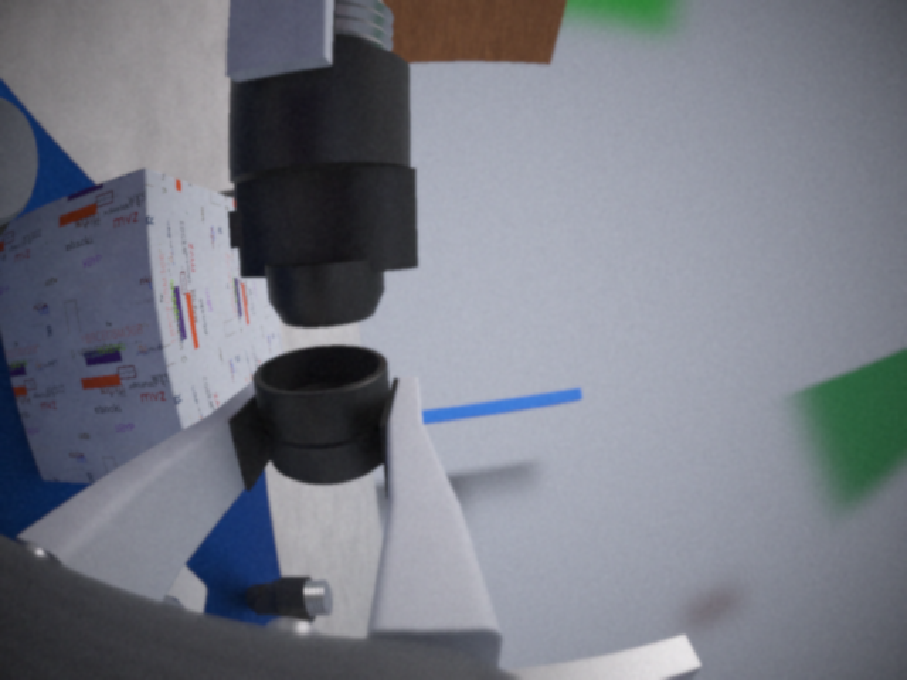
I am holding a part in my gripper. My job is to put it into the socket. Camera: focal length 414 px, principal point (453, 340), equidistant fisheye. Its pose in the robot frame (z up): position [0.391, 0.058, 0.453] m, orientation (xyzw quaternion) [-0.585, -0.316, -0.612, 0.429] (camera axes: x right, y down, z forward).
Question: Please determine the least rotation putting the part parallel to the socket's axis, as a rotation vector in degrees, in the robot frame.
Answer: [0, 0, 0]
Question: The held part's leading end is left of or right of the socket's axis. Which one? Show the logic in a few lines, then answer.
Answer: Tip at (328, 315), socket at (319, 365)
Gap along the axis ≈ 11.6 mm
Pushed straight in, it lands at (333, 360)
Its miss has a component of 13.9 px right
Scale that way ≈ 4.04 px/mm
Offset = 13.9 / 4.04 = 3.4 mm
Answer: right
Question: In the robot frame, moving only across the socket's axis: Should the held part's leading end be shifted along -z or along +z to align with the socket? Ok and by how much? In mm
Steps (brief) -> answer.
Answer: Move right ≈ -3.4 mm, along [0.09, 0.17, 0.98]
Move farther from the camera ≈ -2.5 mm, along [0.13, 0.98, -0.18]
z: -3.4 × 0.98 + -2.5 × -0.18 = -2.9 mm
Answer: 2.9 mm -z
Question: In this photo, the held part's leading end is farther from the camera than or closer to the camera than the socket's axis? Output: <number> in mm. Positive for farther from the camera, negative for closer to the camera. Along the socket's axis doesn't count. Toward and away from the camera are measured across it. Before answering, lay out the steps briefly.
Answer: Tip at (328, 315), socket at (319, 365)
Gap along the axis ≈ 11.6 mm
Pushed straight in, it lands at (333, 360)
Its miss has a component of 3.5 px farther from the camera
Scale that way ≈ 1.41 px/mm
Offset = 3.5 / 1.41 = 2.5 mm
Answer: 2.5
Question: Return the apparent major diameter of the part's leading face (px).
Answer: 94
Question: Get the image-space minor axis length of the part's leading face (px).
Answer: 22
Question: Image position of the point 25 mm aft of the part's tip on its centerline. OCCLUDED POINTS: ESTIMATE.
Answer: (321, 209)
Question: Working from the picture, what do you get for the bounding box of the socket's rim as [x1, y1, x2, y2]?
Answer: [259, 346, 380, 391]
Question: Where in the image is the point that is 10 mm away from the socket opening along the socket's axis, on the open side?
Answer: (315, 325)
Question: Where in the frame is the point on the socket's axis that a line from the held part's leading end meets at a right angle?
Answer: (314, 319)
